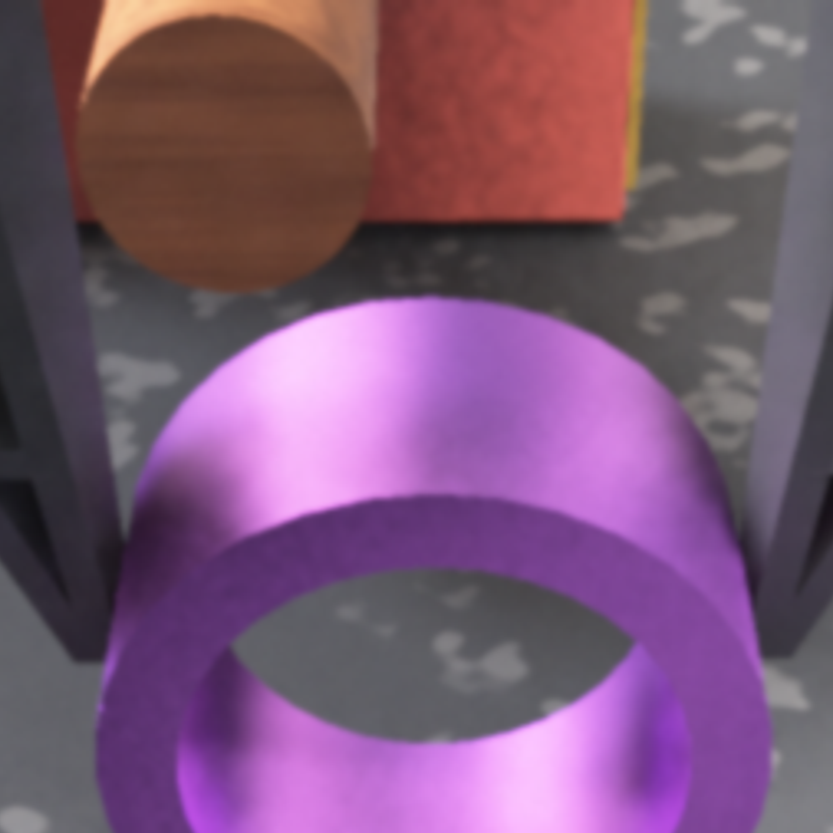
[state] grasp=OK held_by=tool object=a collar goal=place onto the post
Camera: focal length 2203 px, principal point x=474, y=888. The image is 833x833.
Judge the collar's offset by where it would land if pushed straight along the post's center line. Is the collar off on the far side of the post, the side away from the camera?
Yes

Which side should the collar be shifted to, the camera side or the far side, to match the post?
The camera side, 4 mm.

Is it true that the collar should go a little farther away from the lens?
No

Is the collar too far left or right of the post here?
right
